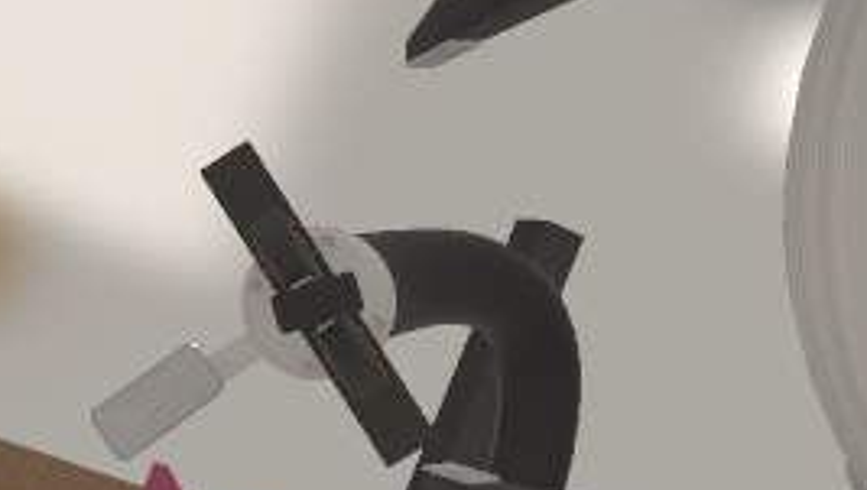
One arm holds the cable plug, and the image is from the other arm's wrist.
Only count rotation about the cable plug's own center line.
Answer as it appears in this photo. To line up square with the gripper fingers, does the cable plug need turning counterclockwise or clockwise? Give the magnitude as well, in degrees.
15.0° counterclockwise
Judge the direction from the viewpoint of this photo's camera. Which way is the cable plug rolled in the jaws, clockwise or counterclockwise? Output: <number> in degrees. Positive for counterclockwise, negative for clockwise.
-15.0
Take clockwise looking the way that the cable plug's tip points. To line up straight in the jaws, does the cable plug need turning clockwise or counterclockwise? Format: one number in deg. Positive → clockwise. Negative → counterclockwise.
+15.0
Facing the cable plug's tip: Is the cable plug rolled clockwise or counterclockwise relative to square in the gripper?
clockwise
